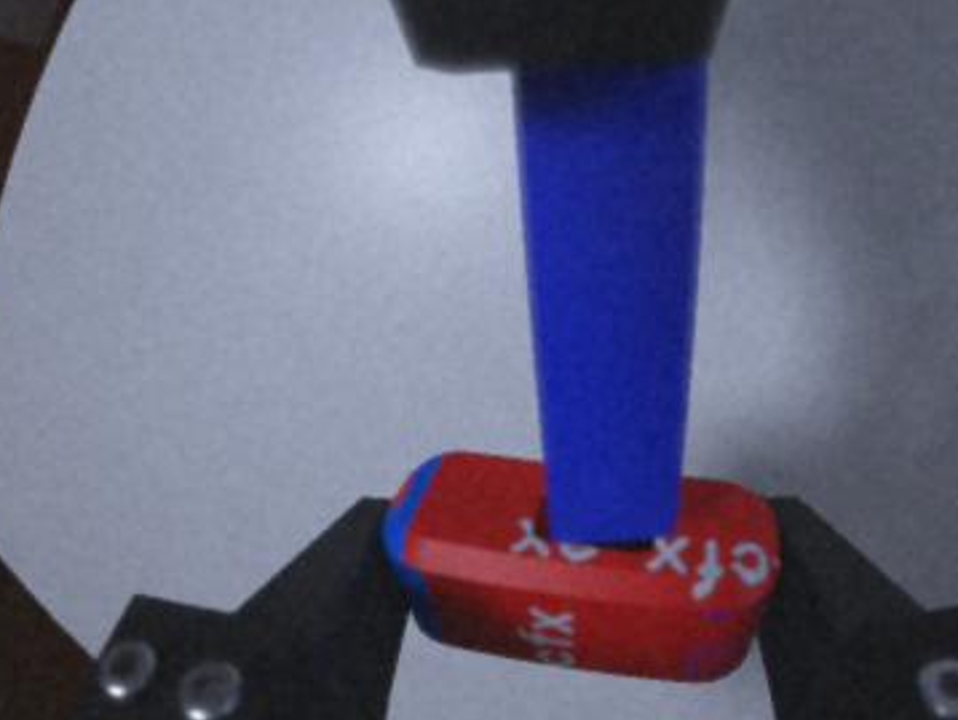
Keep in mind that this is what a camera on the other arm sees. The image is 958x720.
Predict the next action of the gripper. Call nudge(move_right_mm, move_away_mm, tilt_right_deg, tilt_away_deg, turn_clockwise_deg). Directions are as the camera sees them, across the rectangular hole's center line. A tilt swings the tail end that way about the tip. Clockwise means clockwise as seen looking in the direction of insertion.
nudge(-1.5, 4.6, 1, 1, 13)
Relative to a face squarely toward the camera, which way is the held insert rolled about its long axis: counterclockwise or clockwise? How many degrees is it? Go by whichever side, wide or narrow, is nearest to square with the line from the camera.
4° counterclockwise
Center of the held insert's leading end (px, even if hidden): (612, 520)
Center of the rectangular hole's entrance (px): (596, 520)
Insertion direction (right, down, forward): [0.01, 0.85, 0.53]
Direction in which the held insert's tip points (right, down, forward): [0.03, 0.84, 0.54]
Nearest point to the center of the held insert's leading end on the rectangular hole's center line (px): (596, 484)
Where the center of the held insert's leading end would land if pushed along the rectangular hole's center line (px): (610, 556)
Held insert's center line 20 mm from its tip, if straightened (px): (616, 327)
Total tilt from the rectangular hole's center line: 1°
